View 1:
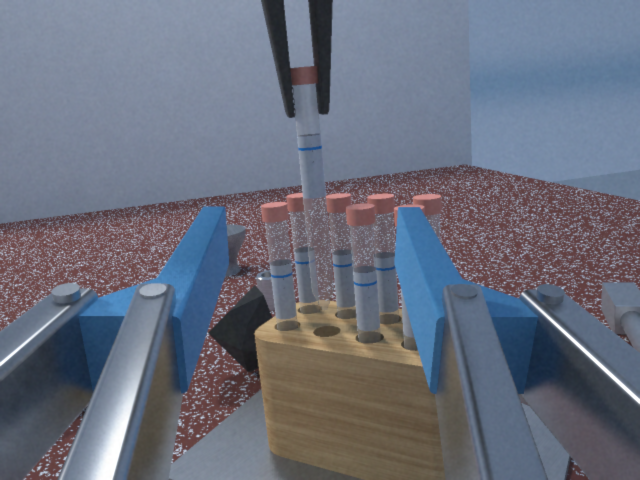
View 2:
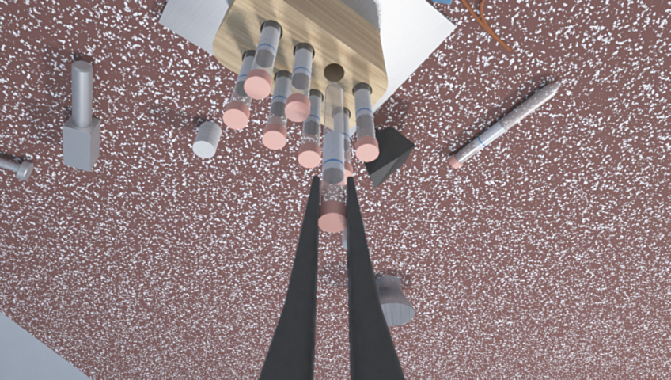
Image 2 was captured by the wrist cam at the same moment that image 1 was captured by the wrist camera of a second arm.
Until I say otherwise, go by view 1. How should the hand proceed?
It's lined up and straight, so slide it straight in.
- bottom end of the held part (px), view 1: (324, 309)
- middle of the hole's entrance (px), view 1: (326, 331)
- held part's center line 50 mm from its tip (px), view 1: (312, 179)
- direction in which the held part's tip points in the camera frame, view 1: [0.09, 0.96, 0.26]
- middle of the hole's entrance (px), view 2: (334, 72)
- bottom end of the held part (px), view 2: (334, 83)
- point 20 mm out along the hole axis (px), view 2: (333, 94)
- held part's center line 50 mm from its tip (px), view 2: (333, 148)
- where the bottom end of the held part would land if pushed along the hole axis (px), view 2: (334, 74)
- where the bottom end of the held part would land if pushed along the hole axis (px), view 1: (326, 330)
